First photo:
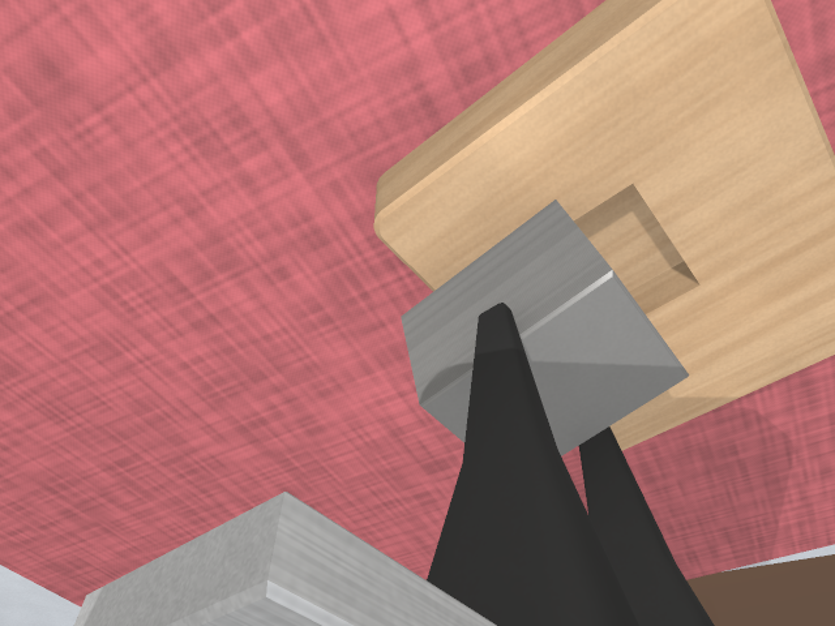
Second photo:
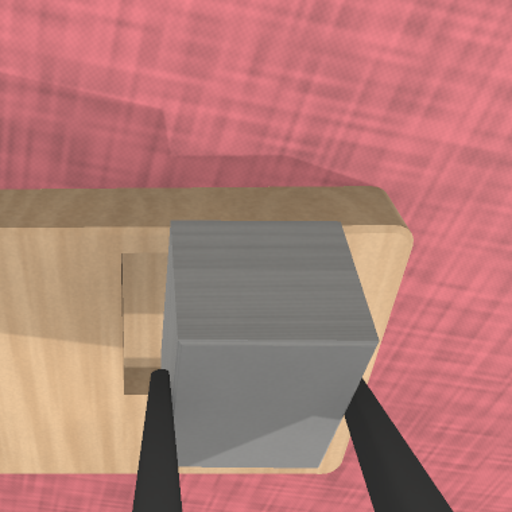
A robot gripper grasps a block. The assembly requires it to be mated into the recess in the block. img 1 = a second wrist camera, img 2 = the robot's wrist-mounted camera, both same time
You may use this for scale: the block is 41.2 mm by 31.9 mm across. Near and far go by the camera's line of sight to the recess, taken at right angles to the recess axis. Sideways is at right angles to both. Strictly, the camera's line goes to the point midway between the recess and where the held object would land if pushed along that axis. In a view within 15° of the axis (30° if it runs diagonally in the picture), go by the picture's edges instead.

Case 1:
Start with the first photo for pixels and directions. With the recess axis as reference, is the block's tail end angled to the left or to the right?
right
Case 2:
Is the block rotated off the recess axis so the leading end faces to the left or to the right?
left
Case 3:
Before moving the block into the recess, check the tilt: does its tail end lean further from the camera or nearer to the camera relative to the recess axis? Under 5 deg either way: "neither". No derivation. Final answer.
neither
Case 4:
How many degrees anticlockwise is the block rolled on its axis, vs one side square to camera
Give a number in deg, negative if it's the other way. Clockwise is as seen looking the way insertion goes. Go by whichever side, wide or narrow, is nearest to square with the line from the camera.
12
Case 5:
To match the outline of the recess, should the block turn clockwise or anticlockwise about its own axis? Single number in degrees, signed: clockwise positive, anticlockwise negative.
-1
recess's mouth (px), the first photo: [581, 288]
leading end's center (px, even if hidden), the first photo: [514, 304]
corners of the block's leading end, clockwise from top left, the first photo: [404, 314], [553, 202], [621, 293], [482, 388]
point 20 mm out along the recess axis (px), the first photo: [603, 348]
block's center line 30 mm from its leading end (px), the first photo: [558, 391]
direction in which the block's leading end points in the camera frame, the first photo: [-0.14, -0.55, 0.82]
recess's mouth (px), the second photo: [195, 330]
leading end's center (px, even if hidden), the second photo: [239, 293]
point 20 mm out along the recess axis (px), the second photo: [202, 393]
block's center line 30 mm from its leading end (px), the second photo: [258, 413]
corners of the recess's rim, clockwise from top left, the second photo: [120, 253], [281, 251], [257, 394], [123, 394]
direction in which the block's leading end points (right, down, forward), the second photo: [0.01, -0.76, 0.65]
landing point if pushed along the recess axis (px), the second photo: [237, 284]
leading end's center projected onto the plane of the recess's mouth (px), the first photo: [512, 295]
